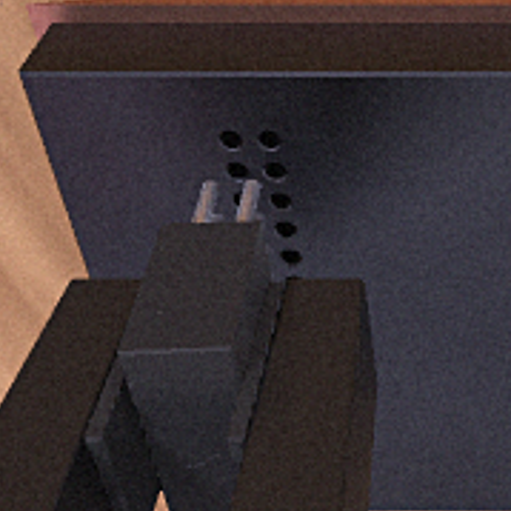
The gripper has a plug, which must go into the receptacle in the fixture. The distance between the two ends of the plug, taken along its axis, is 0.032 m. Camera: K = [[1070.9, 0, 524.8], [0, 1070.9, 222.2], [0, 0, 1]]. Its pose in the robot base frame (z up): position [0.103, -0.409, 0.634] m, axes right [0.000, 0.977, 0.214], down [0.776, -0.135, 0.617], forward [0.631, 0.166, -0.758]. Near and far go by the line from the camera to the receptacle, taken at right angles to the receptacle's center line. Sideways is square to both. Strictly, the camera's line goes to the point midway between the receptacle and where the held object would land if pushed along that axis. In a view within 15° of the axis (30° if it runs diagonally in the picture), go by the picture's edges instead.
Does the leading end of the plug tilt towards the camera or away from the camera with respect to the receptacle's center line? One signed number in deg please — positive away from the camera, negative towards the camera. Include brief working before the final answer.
If it were straight, the plug would be seen about 43° from end-on
It's seen about 41° from end-on
Its tail end leans 43 - 41 = 2° towards the camera, so its leading end points away from the camera
Answer: 2
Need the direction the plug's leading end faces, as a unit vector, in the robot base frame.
[0.03, 0.16, -0.99]
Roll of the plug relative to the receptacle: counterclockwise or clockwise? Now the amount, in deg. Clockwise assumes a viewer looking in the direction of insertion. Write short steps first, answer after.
Across its leading end, its midline runs from (220, 266) to (275, 264)
Matched to the receptacle, that would run from (220, 266) to (275, 264)
So it's rolled about 0°
Answer: 0°
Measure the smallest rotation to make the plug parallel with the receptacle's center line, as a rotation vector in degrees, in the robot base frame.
[3, 2, 0]
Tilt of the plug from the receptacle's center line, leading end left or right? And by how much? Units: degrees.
Left, 2°
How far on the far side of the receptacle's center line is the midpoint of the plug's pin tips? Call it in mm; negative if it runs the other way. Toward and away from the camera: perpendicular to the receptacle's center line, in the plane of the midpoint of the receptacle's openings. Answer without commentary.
0.2
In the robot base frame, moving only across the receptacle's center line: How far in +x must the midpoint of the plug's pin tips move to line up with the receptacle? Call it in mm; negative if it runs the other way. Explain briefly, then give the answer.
Move right ≈ 0.2 mm, along [0.36, 0.91, 0.20]
Move away from the camera ≈ -0.2 mm, along [0.93, -0.35, -0.08]
x: 0.2 × 0.36 + -0.2 × 0.93 = -0.1 mm
Answer: -0.1
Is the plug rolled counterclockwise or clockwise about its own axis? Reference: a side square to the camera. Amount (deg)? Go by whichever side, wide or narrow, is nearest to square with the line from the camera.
Counterclockwise, 19°
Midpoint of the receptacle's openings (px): (264, 216)
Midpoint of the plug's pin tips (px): (248, 265)
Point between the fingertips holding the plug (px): (230, 335)
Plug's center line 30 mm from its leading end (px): (207, 440)
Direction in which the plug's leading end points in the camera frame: [-0.06, -0.60, 0.79]
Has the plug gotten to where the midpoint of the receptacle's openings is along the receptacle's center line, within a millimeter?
No
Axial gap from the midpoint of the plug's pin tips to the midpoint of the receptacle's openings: 10.2 mm
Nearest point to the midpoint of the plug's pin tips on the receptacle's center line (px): (250, 265)
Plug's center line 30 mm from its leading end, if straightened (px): (193, 447)
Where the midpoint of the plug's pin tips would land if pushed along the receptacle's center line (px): (262, 217)
